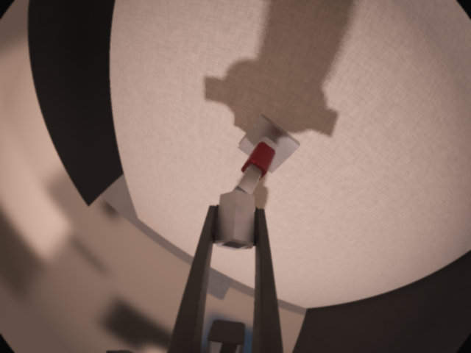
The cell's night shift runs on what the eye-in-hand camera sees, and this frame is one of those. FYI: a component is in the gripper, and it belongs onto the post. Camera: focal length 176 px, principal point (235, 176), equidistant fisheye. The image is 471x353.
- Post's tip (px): (240, 194)
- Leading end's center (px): (237, 199)
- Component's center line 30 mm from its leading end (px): (234, 239)
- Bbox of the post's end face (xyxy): [229, 185, 251, 202]
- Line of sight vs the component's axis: 60°
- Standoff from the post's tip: 7.1 mm
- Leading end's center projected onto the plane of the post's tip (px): (241, 193)
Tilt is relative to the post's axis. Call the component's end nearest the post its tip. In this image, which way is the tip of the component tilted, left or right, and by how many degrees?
Left, 22 degrees
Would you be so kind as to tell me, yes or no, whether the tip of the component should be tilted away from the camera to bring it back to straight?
Yes
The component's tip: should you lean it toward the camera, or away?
away
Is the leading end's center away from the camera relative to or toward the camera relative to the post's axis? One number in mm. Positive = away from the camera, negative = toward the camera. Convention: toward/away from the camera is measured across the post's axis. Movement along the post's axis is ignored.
-1.7
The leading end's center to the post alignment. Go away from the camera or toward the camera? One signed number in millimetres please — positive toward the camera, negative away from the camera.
-1.7
